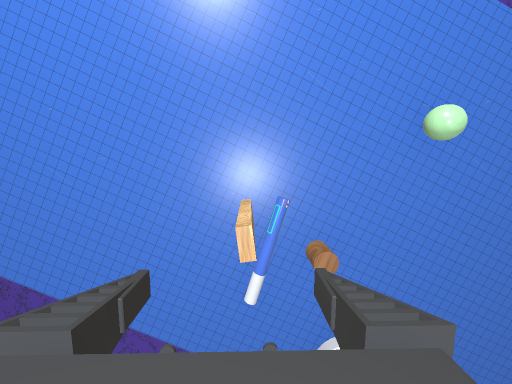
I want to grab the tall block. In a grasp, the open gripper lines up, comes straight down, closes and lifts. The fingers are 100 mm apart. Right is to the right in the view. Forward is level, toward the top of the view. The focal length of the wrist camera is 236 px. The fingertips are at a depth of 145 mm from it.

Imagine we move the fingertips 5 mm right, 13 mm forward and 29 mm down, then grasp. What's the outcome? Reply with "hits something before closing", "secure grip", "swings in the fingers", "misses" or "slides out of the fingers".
misses
